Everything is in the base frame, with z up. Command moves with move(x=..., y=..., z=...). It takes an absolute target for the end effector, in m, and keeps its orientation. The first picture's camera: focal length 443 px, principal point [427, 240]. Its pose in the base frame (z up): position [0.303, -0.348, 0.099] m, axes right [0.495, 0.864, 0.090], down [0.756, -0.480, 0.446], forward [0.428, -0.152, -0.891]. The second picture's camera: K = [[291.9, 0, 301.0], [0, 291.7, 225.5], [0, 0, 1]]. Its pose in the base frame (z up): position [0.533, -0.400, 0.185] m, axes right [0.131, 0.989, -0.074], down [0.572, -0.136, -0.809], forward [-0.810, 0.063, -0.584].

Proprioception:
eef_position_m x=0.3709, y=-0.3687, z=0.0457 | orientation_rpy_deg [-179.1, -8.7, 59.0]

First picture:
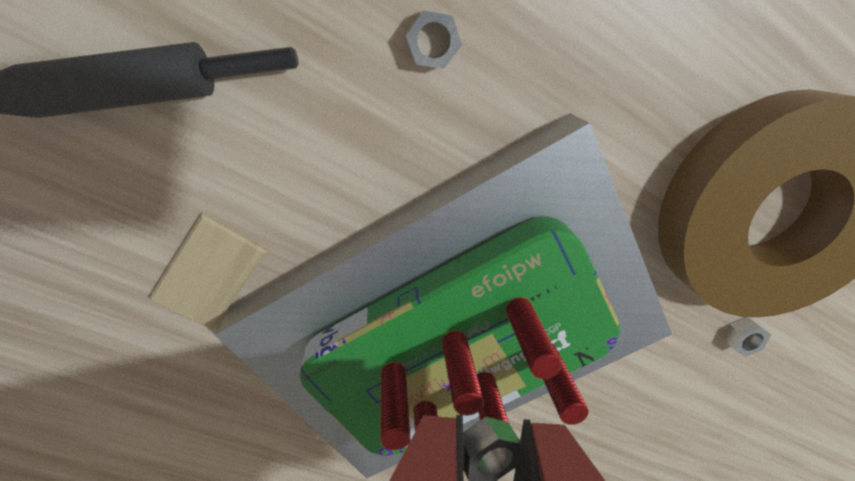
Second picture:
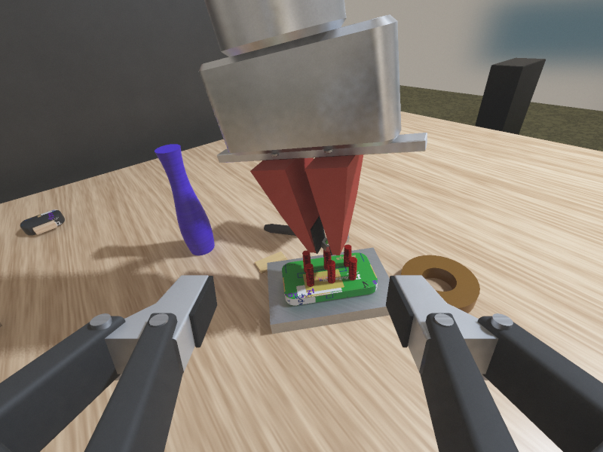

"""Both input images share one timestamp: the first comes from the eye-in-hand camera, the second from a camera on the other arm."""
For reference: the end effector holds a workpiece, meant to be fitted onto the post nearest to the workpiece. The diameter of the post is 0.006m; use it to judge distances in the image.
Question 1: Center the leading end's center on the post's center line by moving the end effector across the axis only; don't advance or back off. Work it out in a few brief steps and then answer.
Now at x=0.3709, y=-0.3687, z=0.0457
Move by x=-0.0033, y=-0.0001, z=0.0000
x: 0.3709 - 0.0033 = 0.3676
y: -0.3687 - 0.0001 = -0.3688
z: 0.0457 + 0.0000 = 0.0457
Final answer: move(x=0.3676, y=-0.3688, z=0.0457)

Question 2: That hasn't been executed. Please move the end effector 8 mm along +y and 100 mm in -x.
move(x=0.2709, y=-0.3607, z=0.0457)
